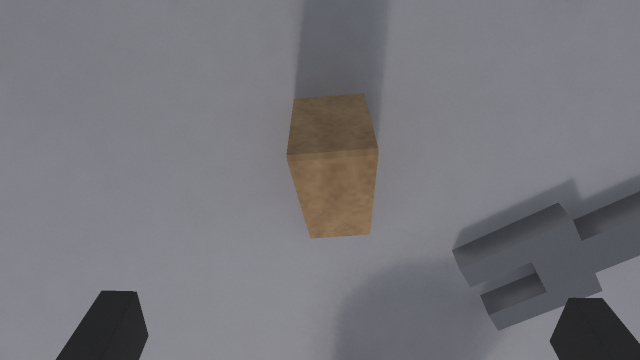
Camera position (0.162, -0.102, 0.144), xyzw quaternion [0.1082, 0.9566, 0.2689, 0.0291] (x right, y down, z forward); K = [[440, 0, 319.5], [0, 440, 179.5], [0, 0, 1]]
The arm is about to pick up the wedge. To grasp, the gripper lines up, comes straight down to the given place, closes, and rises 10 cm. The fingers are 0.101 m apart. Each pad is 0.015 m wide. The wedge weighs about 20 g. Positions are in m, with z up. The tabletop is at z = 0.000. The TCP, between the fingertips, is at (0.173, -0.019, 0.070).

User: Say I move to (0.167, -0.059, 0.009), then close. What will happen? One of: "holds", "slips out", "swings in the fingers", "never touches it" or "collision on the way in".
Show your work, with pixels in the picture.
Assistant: Open fingertips: (174, 68) and (495, 75)
Their height above the table: 0.009 m
Way in: clear.
Between the pads: nothing. They close 0.002 m to the side of it.
Answer: never touches it

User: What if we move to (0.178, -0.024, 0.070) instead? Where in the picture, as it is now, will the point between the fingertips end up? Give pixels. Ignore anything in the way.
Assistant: (329, 304)

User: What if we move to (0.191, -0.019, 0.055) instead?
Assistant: (287, 282)

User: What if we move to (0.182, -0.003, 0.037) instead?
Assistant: (327, 274)

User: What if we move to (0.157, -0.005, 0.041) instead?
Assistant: (407, 264)

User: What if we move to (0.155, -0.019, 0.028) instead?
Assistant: (398, 204)
